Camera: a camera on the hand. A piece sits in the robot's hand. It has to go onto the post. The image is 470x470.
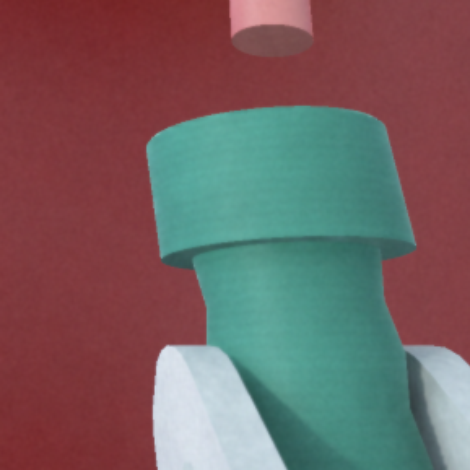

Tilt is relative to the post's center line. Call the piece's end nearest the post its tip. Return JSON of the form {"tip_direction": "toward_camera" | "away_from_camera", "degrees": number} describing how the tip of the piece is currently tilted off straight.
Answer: {"tip_direction": "toward_camera", "degrees": 7}

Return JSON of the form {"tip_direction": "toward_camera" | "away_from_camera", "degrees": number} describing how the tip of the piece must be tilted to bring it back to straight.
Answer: {"tip_direction": "away_from_camera", "degrees": 7}

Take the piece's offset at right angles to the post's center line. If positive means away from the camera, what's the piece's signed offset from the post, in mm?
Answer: +3.3 mm

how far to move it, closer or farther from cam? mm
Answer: closer, 3.3 mm

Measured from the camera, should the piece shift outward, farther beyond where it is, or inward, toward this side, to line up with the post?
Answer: Inward

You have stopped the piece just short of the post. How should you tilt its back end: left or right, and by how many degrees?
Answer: Left, 7°

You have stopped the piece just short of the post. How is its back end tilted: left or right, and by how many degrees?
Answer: Right, 7°

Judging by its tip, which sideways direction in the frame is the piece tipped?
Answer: Left

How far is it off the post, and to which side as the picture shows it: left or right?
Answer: 1.2 mm to the left

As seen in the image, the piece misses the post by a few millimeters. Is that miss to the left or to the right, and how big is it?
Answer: To the left, 1.2 mm

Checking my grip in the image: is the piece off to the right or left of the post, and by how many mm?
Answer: Left, 1.2 mm
